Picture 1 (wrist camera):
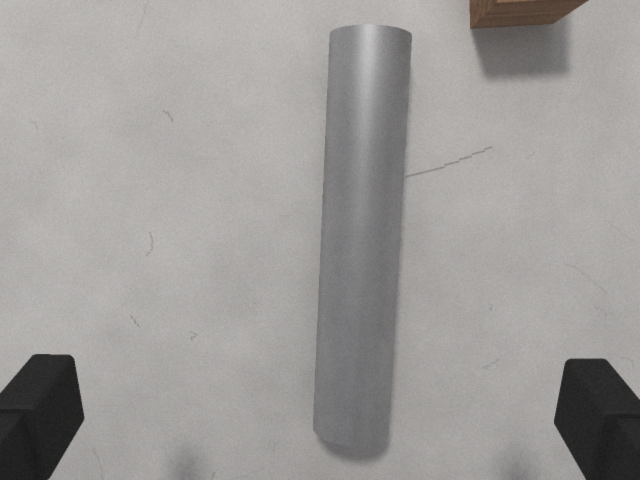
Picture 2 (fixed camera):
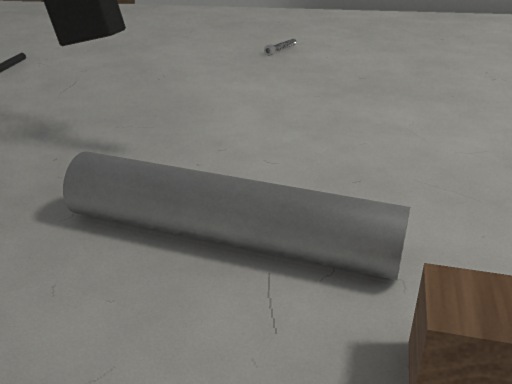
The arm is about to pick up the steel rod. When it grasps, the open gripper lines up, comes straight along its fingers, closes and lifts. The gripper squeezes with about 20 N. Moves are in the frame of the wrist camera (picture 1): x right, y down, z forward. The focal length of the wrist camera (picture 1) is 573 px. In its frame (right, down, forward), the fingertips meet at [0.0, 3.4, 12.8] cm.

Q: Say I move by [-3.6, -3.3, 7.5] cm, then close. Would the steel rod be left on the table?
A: Yes

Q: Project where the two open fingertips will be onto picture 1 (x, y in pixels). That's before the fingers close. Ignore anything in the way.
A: [65, 240] and [368, 242]

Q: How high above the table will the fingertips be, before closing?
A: 1.3 cm
